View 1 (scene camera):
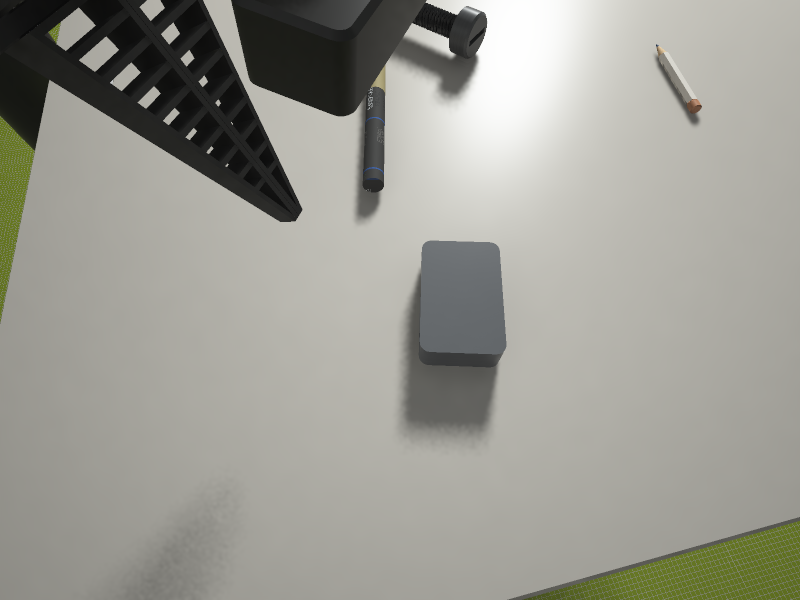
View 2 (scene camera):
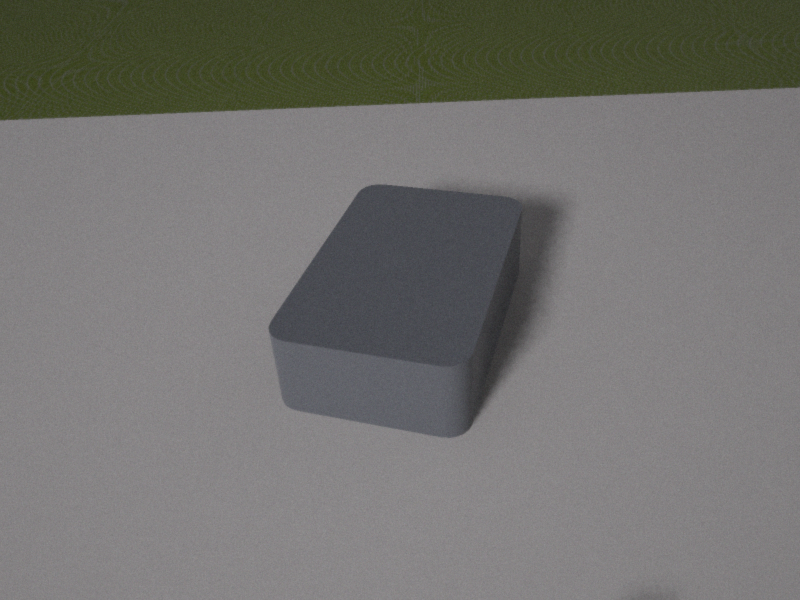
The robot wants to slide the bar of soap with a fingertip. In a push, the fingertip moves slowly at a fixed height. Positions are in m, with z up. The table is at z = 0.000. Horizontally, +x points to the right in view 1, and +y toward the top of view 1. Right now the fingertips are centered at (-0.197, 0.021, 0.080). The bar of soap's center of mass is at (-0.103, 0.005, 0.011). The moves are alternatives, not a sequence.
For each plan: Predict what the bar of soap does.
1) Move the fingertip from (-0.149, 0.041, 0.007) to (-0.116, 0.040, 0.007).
It slides, and turns clockwise by about 15° (seen from above).
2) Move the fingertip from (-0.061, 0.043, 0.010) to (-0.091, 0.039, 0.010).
It slides, and turns counterclockwise by about 25° (seen from above).
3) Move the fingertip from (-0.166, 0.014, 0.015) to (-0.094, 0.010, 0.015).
It slides, and turns clockwise by about 30° (seen from above).
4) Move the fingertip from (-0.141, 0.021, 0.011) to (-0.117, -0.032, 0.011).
It slides, and turns counterclockwise by about 20° (seen from above).
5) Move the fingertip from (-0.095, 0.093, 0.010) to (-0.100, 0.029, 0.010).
It slides along with almost no turn.
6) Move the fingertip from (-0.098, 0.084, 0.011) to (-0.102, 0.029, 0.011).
It slides along with almost no turn.
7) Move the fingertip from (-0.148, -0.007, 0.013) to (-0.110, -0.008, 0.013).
It slides, and turns counterclockwise by about 20° (seen from above).
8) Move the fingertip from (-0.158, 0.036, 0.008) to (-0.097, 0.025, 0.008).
It slides, and turns clockwise by about 35° (seen from above).
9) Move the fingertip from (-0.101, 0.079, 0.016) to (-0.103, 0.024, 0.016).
It slides along with almost no turn.
